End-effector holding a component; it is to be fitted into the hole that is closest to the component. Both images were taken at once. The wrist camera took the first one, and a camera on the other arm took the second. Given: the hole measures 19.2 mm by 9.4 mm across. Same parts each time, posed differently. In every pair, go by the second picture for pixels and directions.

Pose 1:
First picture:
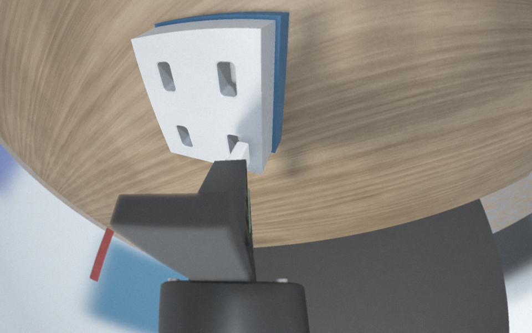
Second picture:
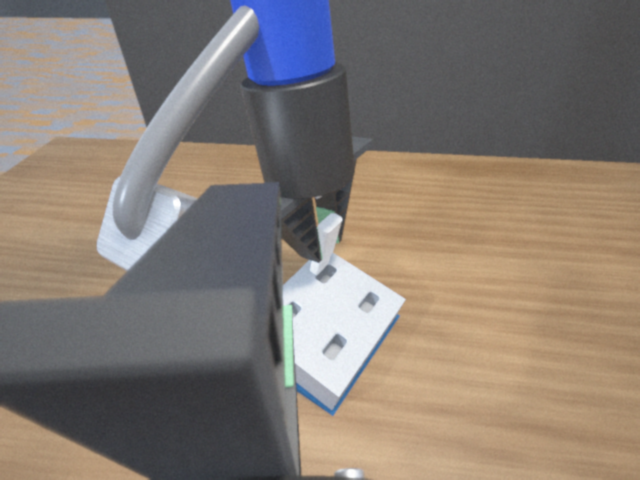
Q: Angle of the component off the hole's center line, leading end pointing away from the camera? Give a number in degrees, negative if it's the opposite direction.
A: 0
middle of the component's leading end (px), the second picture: x=319, y=266
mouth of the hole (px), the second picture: x=326, y=273
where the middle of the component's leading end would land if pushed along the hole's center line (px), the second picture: x=318, y=268
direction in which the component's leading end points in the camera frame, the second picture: [-0.15, 0.67, 0.73]
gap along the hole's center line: 2.5 mm

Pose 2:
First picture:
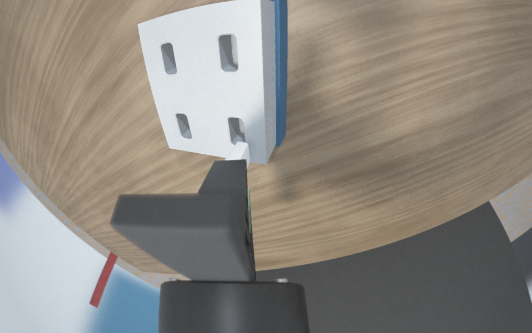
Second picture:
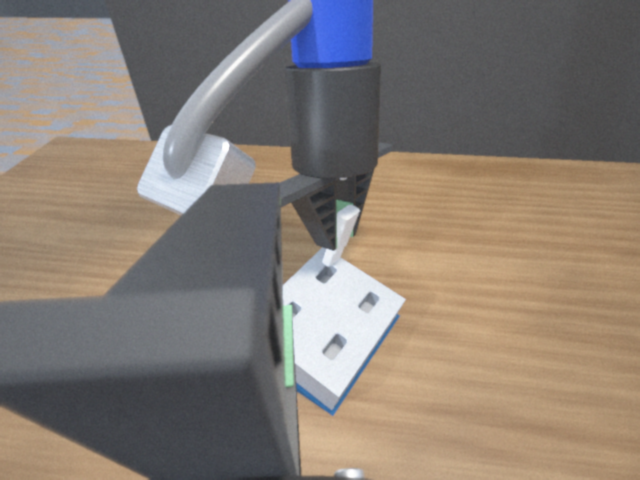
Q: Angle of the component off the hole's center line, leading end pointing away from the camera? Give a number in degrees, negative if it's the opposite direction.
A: -8
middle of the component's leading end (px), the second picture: x=331, y=260
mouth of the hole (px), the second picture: x=326, y=273
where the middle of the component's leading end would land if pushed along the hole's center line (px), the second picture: x=330, y=261
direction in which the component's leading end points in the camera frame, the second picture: [-0.24, 0.73, 0.64]
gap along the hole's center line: 1.3 mm

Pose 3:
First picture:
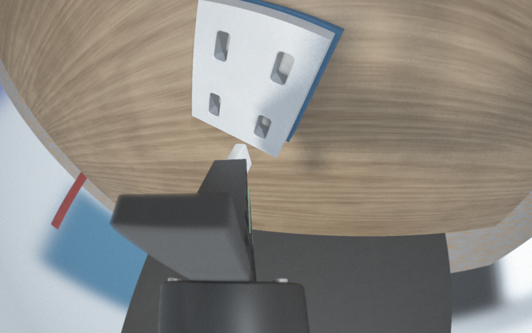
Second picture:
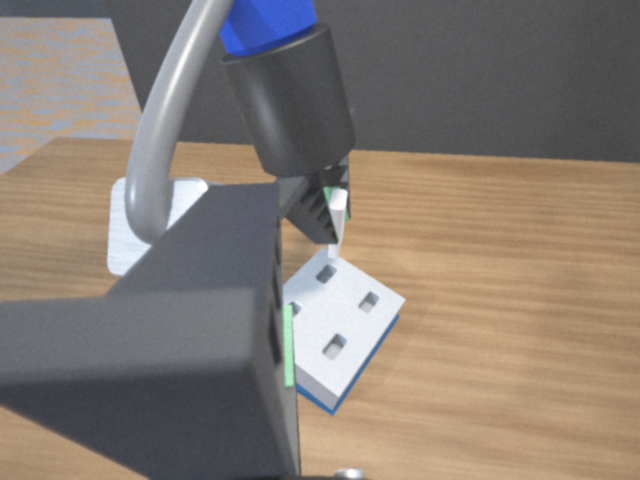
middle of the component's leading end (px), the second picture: x=334, y=250
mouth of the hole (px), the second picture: x=326, y=273
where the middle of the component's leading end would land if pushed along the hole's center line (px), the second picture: x=328, y=271
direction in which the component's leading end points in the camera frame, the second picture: [-0.02, 0.68, 0.73]
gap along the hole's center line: 24.9 mm

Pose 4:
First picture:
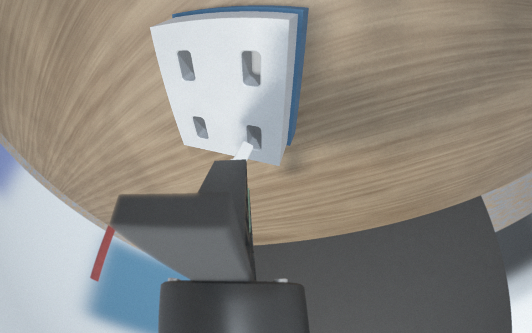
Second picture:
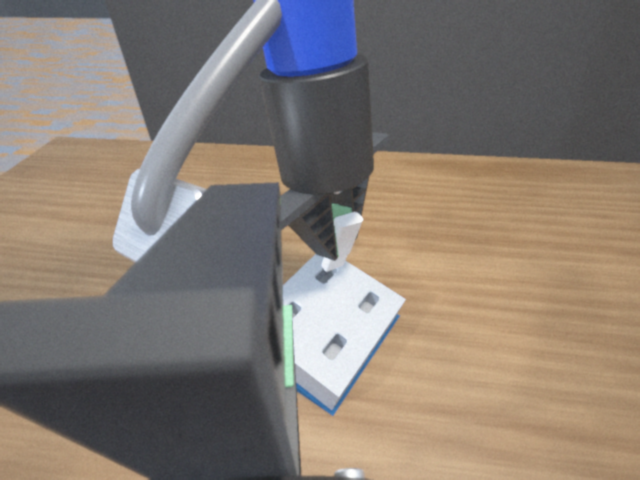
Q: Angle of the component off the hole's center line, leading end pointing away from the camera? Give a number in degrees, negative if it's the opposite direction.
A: -1
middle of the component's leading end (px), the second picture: x=332, y=265
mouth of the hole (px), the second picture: x=326, y=273
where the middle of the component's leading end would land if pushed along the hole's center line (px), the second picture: x=330, y=273
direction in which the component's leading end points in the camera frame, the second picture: [-0.20, 0.67, 0.71]
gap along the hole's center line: 10.0 mm
